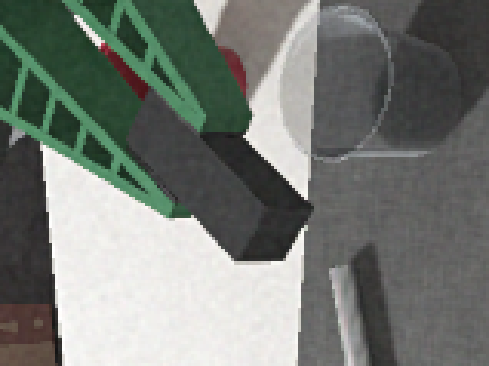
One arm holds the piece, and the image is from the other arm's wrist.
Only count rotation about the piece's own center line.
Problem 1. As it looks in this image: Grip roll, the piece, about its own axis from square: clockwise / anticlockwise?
clockwise
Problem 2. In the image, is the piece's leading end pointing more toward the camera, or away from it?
toward
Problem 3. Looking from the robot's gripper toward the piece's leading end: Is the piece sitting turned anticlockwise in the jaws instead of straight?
yes
